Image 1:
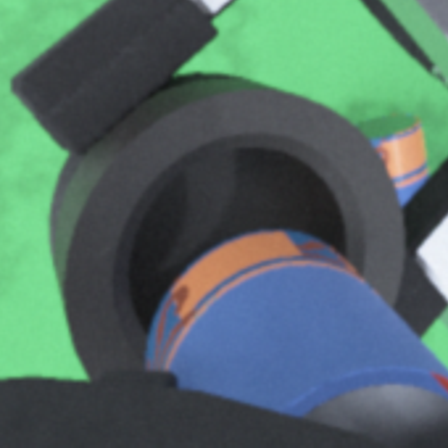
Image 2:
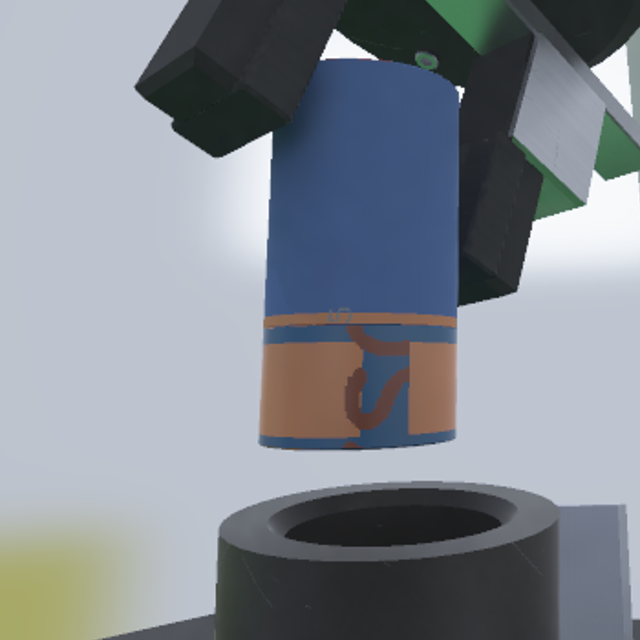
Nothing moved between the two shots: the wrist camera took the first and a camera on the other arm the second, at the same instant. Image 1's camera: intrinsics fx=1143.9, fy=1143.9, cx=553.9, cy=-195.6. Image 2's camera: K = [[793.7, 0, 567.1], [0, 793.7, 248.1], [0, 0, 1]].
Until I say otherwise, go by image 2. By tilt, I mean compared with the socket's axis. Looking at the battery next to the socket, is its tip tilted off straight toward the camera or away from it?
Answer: Its tip is tilted off toward the camera.

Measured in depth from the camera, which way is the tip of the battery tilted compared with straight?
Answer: Toward the camera

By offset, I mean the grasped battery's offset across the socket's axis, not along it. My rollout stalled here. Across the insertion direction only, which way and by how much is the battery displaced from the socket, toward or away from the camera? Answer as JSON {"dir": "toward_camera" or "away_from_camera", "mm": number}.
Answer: {"dir": "away_from_camera", "mm": 5.9}

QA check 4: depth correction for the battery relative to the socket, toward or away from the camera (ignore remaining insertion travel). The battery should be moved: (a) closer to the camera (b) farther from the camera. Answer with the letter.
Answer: a

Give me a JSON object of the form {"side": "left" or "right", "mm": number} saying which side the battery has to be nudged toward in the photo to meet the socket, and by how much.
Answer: {"side": "right", "mm": 4.9}

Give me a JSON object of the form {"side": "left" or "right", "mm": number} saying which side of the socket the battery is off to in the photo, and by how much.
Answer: {"side": "left", "mm": 4.9}
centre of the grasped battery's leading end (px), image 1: (260, 342)
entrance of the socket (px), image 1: (245, 261)
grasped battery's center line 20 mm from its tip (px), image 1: (294, 403)
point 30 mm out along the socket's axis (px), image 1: (301, 320)
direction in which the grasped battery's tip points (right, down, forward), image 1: [-0.40, 0.11, 0.91]
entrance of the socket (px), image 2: (396, 513)
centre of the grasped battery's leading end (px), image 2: (360, 442)
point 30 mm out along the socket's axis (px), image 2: (400, 281)
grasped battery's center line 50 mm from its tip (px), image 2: (369, 90)
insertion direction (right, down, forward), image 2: [0.00, 1.00, -0.10]
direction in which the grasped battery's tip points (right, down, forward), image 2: [0.01, 0.99, -0.15]
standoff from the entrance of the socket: 8.4 mm
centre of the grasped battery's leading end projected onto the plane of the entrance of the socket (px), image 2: (358, 505)
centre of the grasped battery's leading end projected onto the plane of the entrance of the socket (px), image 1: (247, 325)

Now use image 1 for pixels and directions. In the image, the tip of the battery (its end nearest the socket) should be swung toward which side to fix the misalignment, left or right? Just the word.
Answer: left

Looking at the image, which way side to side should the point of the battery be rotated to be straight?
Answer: Left

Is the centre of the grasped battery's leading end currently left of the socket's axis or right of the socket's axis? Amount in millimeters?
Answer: right, 0.6 mm
